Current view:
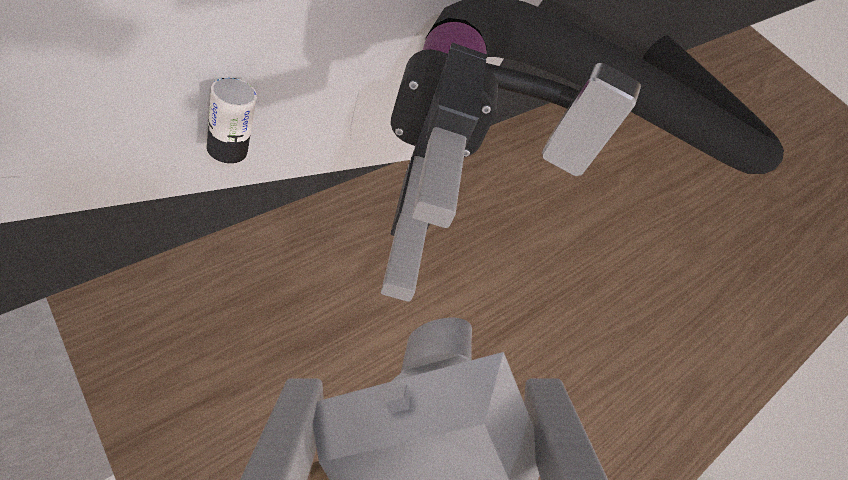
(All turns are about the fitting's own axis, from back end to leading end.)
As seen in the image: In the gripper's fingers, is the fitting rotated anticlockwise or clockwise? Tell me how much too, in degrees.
22 degrees anticlockwise
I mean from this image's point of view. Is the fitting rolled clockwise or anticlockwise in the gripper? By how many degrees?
22 degrees anticlockwise
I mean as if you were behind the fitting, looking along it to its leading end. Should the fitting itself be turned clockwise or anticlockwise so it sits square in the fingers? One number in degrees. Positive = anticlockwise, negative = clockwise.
-22
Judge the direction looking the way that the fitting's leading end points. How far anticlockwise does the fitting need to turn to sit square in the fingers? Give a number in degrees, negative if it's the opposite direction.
-22
